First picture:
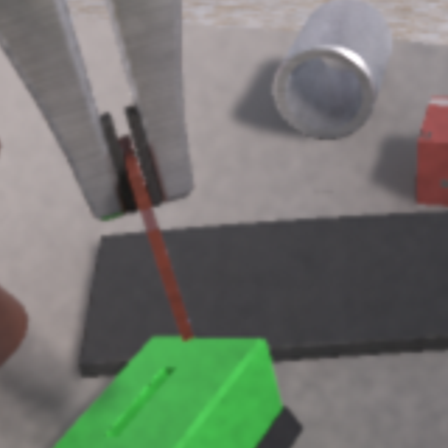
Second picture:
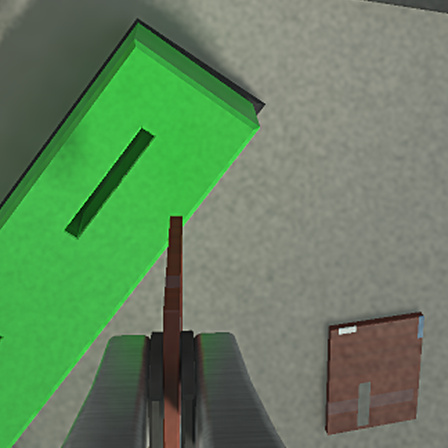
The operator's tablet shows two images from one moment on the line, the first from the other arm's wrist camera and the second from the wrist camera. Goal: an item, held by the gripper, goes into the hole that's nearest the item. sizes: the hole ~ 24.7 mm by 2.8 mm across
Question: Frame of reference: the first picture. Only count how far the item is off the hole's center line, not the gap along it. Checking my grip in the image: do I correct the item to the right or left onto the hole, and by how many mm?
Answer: Left, 12.0 mm
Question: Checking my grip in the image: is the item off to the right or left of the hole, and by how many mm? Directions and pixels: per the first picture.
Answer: Right, 12.0 mm
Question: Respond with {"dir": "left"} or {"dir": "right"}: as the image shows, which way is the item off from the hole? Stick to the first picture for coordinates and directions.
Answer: {"dir": "right"}
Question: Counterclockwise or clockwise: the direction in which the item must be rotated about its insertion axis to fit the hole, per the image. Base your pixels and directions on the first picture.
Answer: clockwise
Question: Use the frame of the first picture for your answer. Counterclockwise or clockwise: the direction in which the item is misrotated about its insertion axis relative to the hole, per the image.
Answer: counterclockwise
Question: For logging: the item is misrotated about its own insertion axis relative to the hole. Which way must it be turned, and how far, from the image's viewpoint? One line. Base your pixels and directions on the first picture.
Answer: clockwise 36 degrees
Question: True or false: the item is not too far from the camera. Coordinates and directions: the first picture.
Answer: True
